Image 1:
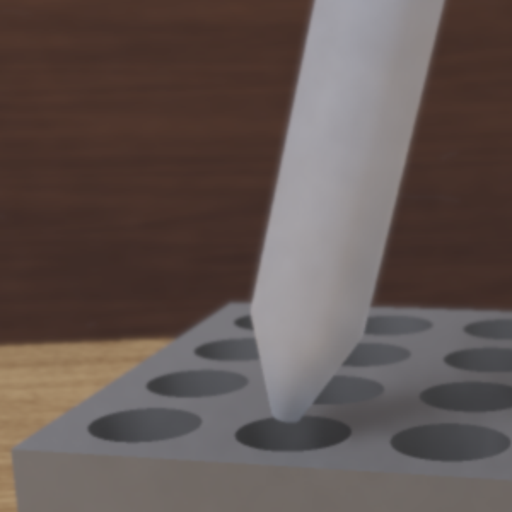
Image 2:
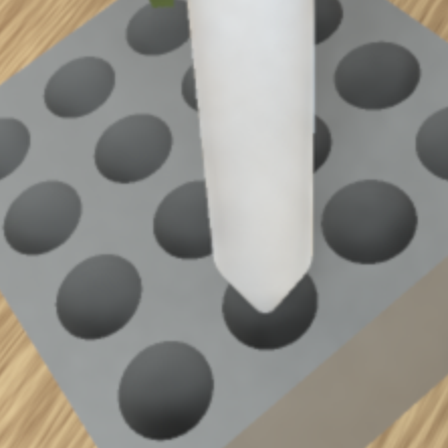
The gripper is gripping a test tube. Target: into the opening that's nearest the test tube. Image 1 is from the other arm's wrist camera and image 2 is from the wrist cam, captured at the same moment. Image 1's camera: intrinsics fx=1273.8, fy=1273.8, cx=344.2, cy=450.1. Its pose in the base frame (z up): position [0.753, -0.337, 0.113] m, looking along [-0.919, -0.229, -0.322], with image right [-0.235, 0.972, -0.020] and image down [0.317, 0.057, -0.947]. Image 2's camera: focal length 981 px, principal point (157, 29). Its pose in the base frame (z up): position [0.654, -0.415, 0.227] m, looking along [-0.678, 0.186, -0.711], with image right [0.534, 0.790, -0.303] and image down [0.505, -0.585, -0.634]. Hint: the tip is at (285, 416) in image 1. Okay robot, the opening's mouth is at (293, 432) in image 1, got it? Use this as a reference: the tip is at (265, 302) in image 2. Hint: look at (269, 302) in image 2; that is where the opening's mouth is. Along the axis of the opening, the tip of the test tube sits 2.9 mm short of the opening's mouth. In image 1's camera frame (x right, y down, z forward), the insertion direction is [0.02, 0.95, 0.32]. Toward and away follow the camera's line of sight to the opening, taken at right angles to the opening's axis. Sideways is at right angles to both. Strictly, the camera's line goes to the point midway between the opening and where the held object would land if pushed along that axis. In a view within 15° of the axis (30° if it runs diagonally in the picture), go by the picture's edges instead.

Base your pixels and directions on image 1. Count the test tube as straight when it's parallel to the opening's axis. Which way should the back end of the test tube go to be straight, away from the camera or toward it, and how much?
Away from the camera, 4 degrees.
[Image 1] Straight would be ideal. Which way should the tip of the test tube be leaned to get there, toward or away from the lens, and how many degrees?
Toward the lens, 4°
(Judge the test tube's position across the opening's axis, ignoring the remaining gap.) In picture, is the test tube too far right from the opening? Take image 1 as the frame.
No
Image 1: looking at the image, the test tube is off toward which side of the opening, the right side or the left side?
the left side
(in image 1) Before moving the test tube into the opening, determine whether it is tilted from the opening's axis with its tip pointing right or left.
Left
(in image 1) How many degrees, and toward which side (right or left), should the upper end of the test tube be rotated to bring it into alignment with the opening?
14° to the left
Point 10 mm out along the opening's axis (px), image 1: (291, 373)
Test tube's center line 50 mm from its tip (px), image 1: (355, 109)
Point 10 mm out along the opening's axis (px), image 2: (257, 279)
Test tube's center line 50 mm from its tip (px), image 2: (256, 121)
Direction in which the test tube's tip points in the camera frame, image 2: [0.10, 0.76, 0.64]
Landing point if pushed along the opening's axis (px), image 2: (268, 309)
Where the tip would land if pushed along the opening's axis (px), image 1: (286, 434)
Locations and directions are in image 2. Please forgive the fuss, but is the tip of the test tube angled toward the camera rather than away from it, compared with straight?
Yes
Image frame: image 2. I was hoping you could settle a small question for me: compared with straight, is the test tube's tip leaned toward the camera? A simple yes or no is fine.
Yes
